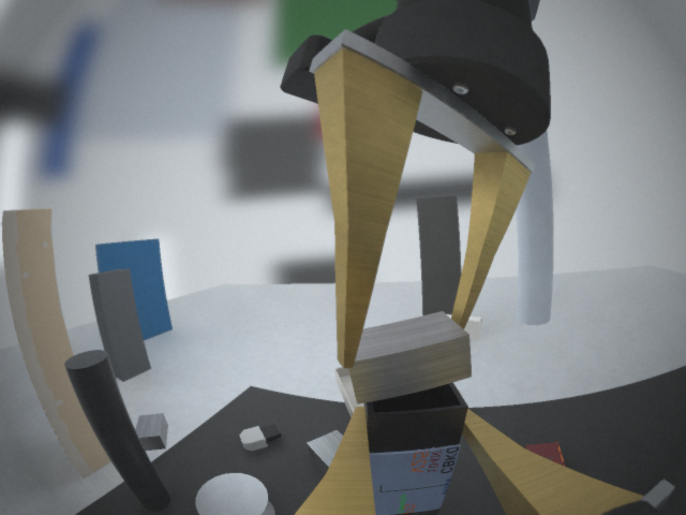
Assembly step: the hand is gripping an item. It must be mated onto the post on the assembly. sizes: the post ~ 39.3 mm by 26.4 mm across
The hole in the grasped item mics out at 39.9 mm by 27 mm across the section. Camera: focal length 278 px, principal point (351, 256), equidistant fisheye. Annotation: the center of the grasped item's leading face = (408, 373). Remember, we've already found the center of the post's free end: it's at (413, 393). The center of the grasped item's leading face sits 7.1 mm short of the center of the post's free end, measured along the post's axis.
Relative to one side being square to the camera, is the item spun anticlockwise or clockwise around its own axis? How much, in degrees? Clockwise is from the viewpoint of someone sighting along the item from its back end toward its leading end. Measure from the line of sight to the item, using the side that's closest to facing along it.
Anticlockwise, 7°
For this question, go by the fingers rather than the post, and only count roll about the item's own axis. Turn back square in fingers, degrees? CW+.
-33°
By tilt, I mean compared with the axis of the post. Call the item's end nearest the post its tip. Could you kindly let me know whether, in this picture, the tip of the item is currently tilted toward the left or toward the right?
The tip is tilted toward the right.
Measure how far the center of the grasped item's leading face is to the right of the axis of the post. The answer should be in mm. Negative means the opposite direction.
-2.9
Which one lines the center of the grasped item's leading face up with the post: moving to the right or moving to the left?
Right
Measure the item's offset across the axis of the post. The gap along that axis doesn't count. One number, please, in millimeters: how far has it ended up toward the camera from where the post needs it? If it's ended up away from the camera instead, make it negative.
-4.8 mm
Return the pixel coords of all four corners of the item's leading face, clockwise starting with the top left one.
(355, 366), (446, 346), (471, 377), (357, 404)
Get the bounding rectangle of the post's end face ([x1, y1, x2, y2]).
[364, 374, 468, 415]
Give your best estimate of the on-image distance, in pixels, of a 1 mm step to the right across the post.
2.4
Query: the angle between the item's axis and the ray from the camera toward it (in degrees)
60°
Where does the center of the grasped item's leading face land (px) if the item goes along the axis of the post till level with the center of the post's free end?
(407, 387)
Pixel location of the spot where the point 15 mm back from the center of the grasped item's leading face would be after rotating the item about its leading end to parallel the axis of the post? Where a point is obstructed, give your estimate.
(410, 341)
